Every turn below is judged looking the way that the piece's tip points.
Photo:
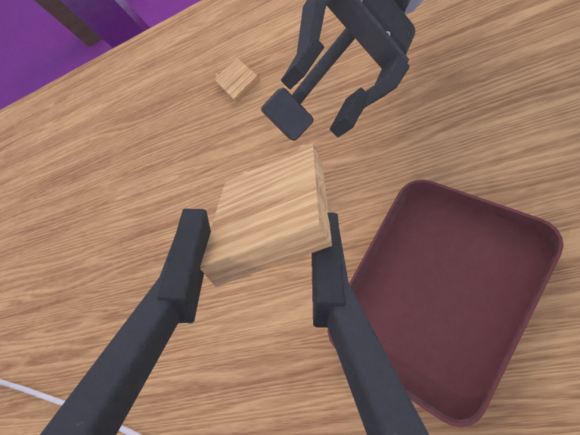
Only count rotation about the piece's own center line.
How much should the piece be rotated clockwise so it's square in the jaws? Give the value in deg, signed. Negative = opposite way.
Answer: +28
